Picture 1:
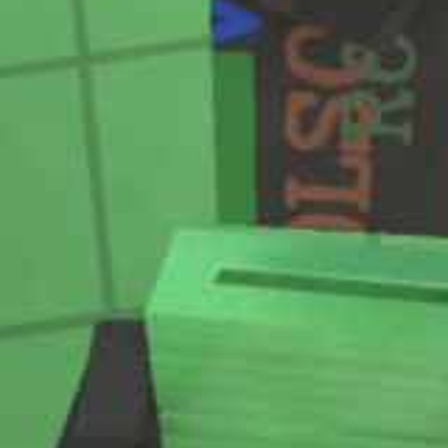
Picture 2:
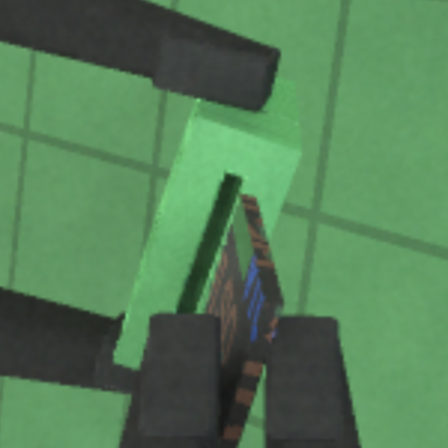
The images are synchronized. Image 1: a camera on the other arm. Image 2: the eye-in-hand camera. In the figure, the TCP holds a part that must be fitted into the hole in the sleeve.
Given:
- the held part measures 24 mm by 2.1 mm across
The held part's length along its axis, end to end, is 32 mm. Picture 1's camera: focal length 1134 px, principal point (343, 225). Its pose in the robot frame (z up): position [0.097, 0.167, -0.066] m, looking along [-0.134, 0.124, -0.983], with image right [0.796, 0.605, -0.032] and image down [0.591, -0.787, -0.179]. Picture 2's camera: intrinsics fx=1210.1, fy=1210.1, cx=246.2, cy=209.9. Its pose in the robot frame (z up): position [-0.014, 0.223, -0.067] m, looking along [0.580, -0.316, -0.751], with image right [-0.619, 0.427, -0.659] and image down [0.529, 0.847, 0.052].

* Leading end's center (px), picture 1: (336, 227)
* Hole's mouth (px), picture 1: (332, 283)
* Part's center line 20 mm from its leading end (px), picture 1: (341, 43)
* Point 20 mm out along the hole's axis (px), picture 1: (335, 118)
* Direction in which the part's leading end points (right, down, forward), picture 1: [-0.03, 0.85, 0.52]
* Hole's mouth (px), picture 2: (204, 260)
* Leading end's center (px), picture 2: (221, 281)
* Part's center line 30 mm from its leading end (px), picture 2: (239, 397)
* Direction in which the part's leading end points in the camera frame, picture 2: [-0.08, -0.35, 0.94]
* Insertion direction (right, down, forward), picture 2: [0.02, -0.31, 0.95]
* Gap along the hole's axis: 5.4 mm
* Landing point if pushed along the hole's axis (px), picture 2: (223, 265)
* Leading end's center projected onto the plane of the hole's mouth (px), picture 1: (335, 267)
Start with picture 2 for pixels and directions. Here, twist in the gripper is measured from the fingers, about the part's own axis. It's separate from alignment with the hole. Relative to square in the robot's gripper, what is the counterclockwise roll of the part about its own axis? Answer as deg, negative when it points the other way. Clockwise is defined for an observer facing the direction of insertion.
-15
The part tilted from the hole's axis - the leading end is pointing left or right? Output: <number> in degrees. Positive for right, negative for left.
-6
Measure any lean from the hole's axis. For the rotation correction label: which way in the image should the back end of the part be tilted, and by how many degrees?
Left, 6°
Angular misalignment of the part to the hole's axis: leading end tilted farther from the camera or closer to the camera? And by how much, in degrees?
Closer, 1 deg
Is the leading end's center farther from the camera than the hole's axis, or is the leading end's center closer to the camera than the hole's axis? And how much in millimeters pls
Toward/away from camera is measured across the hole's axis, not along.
Farther, 0.5 mm
